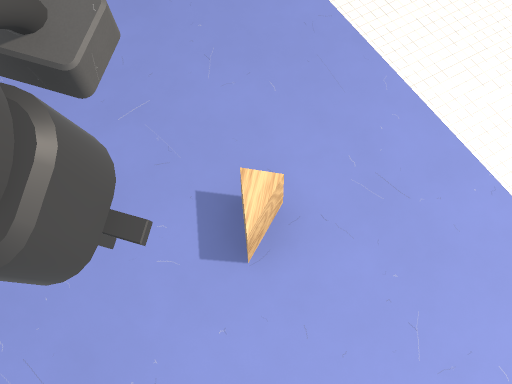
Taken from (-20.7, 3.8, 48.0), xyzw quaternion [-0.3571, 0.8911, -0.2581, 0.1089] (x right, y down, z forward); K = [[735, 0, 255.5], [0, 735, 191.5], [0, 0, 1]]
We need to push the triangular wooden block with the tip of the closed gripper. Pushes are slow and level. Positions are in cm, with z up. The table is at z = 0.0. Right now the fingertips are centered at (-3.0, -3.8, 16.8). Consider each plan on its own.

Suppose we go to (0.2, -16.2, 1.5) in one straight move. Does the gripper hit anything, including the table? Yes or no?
Yes

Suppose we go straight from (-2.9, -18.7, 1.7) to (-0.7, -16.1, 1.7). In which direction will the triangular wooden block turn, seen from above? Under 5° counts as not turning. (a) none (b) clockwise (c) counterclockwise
c

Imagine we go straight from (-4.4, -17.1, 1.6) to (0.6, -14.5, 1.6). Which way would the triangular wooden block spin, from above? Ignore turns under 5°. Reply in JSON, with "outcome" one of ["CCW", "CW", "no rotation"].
{"outcome": "CW"}

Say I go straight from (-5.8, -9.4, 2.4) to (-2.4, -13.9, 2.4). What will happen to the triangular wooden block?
It slides along with almost no turn.

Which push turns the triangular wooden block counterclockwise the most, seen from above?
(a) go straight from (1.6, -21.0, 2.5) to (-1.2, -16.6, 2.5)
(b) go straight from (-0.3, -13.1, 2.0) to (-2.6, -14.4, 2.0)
(b)

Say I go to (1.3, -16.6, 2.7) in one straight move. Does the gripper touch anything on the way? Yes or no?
Yes
